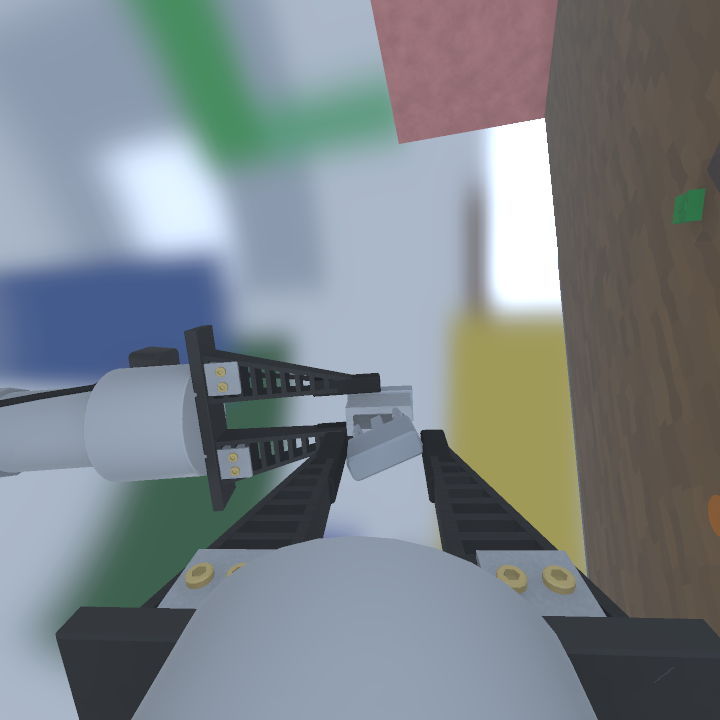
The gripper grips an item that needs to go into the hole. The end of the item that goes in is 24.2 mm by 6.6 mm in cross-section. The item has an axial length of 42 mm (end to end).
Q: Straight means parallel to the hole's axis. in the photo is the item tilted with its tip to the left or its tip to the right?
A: left
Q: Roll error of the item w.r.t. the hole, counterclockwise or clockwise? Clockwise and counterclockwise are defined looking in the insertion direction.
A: counterclockwise
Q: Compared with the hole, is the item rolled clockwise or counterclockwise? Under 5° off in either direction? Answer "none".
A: counterclockwise
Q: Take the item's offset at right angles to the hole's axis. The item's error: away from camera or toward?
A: Toward the camera.
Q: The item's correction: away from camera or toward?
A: Away from the camera.
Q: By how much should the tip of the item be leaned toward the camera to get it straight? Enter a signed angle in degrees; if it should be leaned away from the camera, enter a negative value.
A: 5°
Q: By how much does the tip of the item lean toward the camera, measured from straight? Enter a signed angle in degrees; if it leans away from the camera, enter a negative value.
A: -5°
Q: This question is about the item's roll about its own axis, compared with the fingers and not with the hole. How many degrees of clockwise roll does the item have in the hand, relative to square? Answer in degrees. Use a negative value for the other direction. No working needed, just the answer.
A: -21
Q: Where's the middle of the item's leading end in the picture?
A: [377, 422]
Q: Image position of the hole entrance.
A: [378, 421]
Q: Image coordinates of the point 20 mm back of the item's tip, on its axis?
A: [381, 437]
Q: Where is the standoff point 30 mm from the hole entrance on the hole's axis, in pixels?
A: [376, 448]
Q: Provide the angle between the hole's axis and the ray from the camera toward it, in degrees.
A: 22
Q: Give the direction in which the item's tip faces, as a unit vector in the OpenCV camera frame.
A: [-0.02, -0.13, 0.99]
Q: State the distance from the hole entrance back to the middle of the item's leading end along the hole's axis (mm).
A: 8.9
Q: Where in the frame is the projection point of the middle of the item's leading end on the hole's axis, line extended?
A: [378, 428]
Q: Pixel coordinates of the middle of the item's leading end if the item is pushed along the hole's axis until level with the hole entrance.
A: [378, 415]
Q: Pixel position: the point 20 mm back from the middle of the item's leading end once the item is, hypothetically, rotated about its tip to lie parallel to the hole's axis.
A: [376, 440]
